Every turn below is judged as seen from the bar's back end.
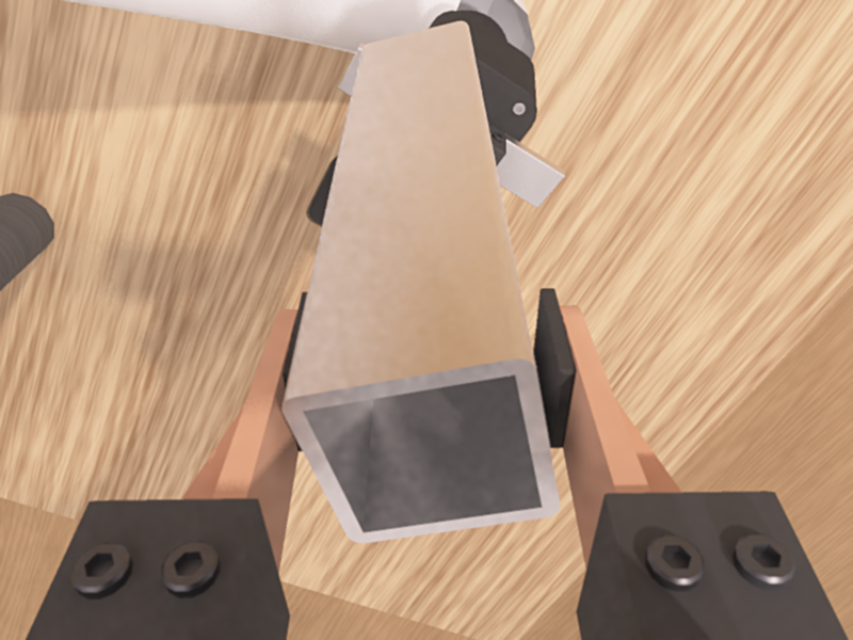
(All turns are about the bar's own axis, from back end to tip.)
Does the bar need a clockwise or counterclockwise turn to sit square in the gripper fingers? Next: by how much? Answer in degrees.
Clockwise, 12°
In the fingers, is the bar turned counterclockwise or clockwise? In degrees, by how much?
Counterclockwise, 12°
